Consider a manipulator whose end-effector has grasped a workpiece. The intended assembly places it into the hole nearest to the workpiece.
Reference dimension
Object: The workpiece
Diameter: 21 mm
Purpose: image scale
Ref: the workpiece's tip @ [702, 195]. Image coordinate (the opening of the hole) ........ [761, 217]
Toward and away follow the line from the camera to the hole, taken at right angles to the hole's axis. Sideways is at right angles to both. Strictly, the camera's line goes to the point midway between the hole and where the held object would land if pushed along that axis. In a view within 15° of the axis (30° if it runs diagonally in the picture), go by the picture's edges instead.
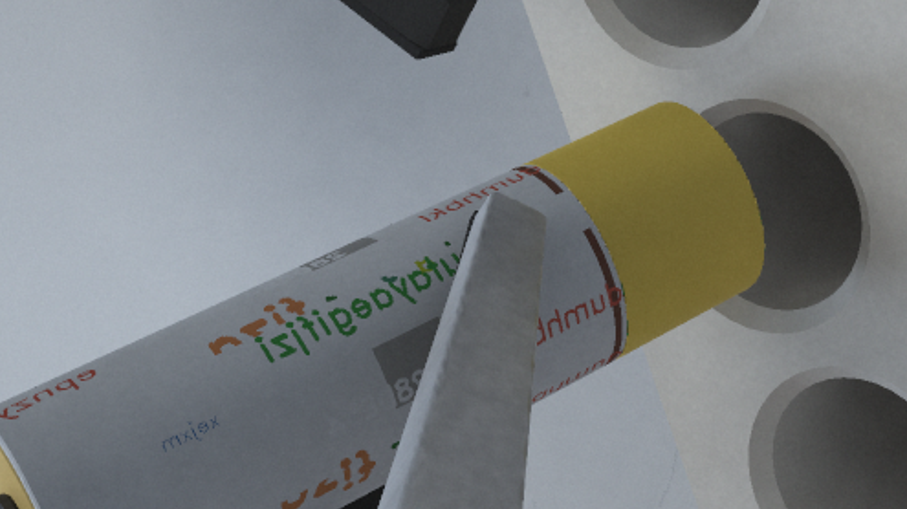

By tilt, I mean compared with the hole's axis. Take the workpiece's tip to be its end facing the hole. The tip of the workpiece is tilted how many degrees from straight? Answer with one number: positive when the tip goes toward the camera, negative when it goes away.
+27°
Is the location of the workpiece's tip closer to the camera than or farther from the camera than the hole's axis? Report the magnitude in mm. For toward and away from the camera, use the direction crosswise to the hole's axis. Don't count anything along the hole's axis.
Farther, 1.0 mm
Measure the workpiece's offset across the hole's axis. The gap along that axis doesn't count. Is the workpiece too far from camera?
Yes
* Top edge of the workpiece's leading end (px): [656, 104]
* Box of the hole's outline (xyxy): [674, 117, 853, 315]
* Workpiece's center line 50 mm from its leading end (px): [249, 420]
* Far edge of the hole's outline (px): [688, 255]
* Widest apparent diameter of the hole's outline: 206 px
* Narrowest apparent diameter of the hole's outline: 169 px
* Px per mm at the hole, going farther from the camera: 7.9
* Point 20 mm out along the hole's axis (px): [657, 274]
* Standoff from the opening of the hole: 6.2 mm
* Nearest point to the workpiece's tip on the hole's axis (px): [731, 233]
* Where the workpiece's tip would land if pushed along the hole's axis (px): [733, 179]
